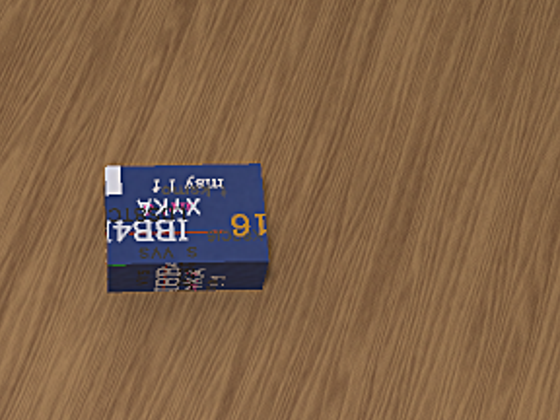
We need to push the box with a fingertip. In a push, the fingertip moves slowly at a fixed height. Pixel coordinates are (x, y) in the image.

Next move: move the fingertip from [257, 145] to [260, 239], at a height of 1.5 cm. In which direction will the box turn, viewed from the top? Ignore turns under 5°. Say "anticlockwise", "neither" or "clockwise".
clockwise
